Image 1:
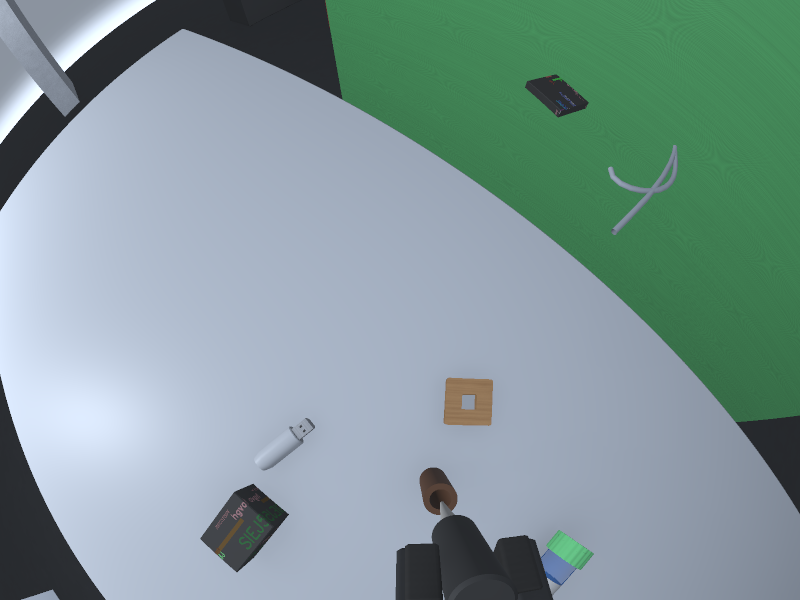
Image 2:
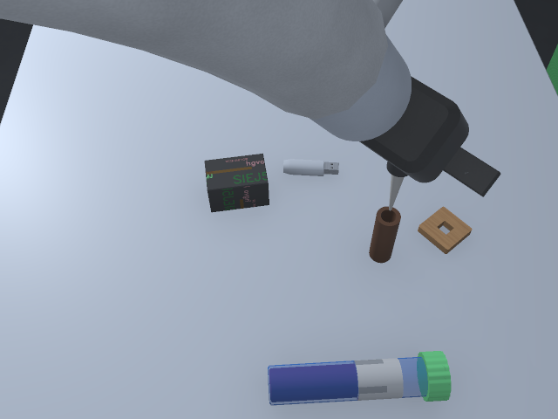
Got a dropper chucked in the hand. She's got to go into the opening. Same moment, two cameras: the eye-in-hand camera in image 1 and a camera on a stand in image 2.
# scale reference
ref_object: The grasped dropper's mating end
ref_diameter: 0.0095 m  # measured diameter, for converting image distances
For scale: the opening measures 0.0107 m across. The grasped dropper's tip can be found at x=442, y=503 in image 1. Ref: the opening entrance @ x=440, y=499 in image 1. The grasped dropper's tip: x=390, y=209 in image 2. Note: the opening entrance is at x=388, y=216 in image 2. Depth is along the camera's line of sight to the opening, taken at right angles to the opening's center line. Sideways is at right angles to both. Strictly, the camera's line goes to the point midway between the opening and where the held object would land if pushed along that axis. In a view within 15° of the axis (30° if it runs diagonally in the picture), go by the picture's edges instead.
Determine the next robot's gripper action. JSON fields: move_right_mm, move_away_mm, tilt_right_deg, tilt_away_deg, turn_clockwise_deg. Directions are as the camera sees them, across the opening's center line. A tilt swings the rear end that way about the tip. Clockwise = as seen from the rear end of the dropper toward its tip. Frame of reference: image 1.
{"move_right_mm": 0.0, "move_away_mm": 0.1, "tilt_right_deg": 0, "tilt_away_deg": 0, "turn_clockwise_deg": 0}

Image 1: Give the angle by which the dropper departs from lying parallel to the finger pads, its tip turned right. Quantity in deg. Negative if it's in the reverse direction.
0
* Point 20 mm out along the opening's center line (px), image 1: x=445, y=510
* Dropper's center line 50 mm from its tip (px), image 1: x=457, y=541
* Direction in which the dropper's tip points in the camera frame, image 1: [0.00, 0.31, 0.95]
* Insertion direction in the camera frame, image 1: [0.00, 0.31, 0.95]
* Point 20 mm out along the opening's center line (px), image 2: x=392, y=198
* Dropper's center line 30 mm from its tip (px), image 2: x=396, y=181
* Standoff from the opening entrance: 7.4 mm
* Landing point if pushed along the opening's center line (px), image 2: x=388, y=215
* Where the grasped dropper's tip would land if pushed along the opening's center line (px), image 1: x=440, y=499
